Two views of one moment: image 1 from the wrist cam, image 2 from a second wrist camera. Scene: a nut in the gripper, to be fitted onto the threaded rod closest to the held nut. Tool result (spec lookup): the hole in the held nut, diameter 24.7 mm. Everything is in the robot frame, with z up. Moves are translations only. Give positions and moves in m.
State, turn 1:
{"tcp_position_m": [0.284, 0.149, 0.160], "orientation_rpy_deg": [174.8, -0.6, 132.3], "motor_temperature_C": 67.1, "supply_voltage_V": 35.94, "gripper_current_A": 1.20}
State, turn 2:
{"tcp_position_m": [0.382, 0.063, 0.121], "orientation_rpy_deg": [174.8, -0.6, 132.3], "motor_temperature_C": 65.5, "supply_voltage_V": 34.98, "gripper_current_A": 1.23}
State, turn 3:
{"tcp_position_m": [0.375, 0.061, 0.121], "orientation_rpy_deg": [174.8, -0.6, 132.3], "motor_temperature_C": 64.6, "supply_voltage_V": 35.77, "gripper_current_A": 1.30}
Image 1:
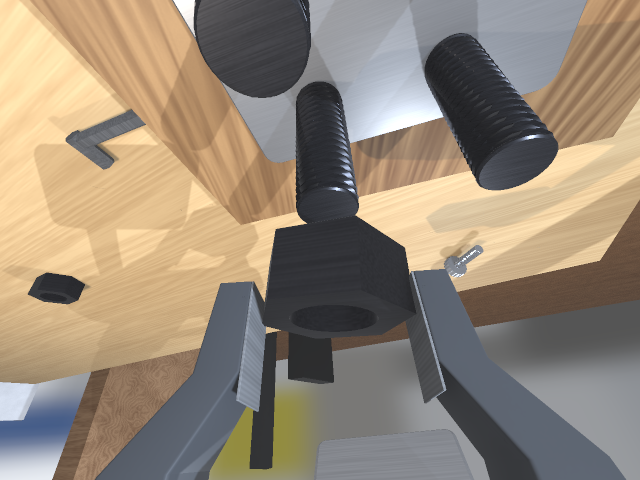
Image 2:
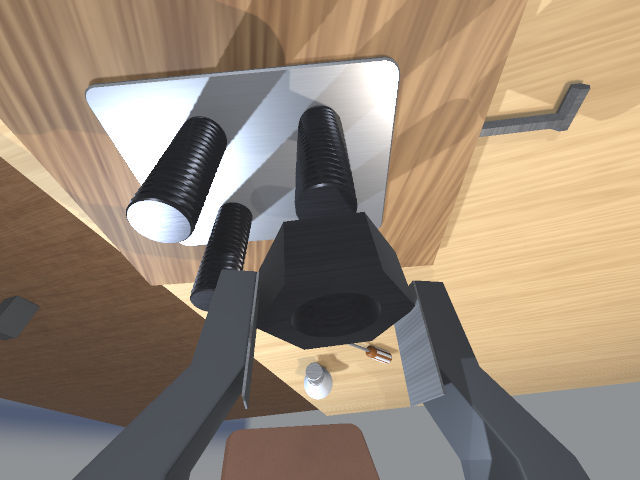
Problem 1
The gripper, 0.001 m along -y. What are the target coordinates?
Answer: [0.375, 0.060, 0.121]
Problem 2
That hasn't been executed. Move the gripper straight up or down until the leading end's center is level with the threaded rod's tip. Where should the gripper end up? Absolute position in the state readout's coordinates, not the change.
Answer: [0.375, 0.061, 0.100]
